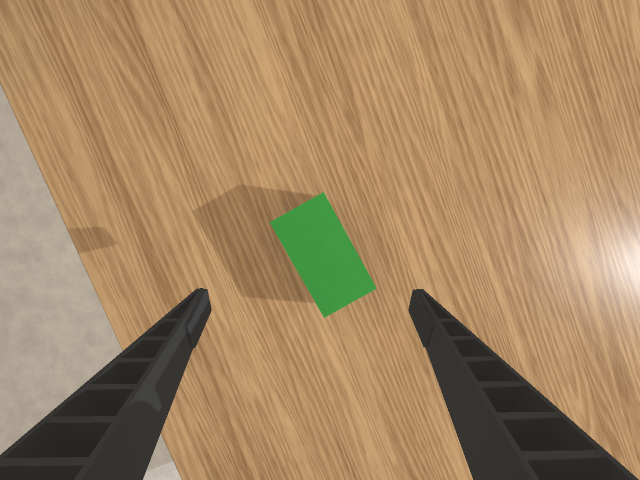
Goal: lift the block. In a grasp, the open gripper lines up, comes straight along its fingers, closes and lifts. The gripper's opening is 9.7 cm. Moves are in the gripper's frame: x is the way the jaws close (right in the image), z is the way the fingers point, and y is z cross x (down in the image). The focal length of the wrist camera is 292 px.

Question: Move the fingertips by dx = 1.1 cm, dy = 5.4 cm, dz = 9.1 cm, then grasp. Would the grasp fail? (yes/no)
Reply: no

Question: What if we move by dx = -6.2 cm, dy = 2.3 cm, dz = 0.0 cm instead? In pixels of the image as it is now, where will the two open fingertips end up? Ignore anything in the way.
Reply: (94, 333) and (284, 333)

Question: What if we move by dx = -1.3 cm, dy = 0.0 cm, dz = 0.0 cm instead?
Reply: (181, 299) and (382, 299)

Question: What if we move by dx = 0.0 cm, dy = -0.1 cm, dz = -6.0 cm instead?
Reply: (147, 428) and (467, 424)

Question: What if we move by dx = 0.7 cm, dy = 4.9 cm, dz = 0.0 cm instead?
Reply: (235, 366) and (407, 365)

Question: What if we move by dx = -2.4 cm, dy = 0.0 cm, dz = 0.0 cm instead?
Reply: (160, 299) and (362, 299)

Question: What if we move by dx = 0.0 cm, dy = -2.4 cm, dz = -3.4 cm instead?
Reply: (167, 312) and (450, 312)

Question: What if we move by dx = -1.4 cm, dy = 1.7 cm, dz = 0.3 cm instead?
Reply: (188, 320) and (375, 320)
